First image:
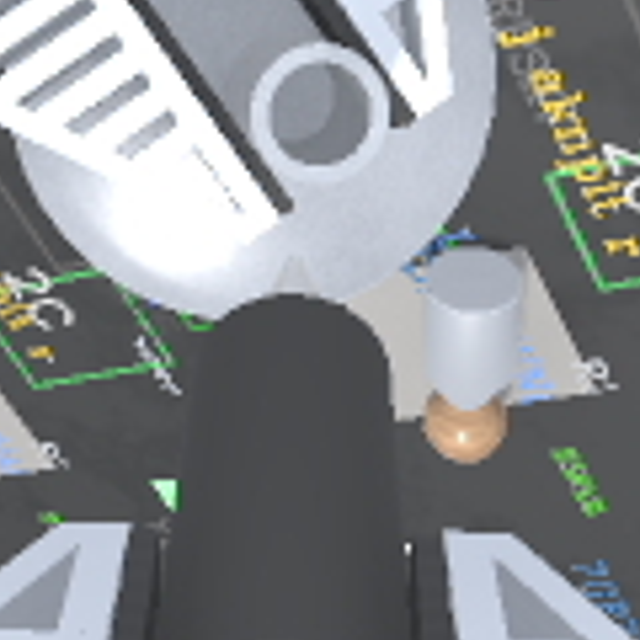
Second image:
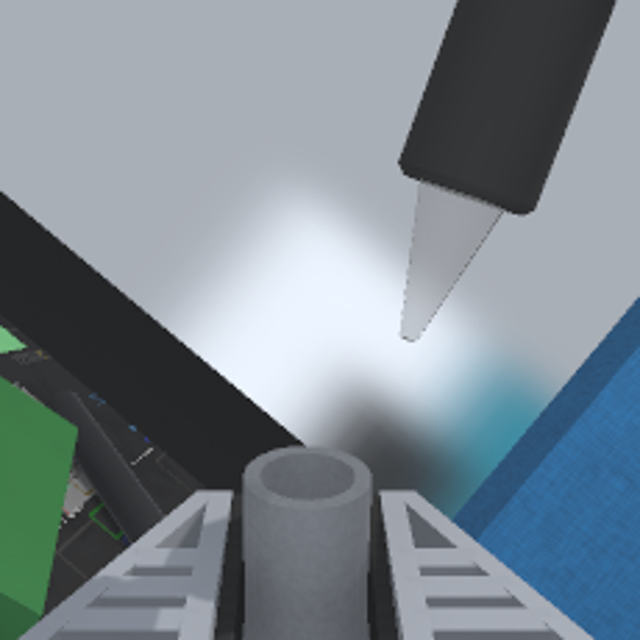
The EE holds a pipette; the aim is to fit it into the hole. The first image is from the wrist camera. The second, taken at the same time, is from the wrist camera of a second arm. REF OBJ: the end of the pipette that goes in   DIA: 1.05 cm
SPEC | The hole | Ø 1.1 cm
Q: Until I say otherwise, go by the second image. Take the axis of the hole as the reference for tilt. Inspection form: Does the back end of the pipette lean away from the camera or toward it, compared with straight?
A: The back end leans 9° away from the camera.

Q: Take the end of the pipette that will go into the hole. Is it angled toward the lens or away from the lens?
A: Toward the lens

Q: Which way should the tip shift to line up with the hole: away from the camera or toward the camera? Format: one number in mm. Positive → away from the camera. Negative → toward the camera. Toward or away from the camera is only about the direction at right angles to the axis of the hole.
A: -8

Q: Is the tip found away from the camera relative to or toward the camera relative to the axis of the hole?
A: away
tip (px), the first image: (294, 267)
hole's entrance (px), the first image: (320, 114)
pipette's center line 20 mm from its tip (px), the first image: (290, 385)
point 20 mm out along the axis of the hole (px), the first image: (365, 140)
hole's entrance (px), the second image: (307, 475)
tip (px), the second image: (407, 339)
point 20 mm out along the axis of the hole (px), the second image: (310, 309)
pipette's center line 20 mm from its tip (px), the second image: (467, 181)
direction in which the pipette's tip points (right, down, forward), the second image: [-0.33, 0.93, 0.12]
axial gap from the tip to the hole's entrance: 14 mm
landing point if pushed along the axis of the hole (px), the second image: (402, 446)
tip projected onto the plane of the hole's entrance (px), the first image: (268, 238)

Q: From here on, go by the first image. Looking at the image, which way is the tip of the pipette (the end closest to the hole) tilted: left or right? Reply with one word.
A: right

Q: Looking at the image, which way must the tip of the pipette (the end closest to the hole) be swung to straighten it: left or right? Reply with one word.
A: left
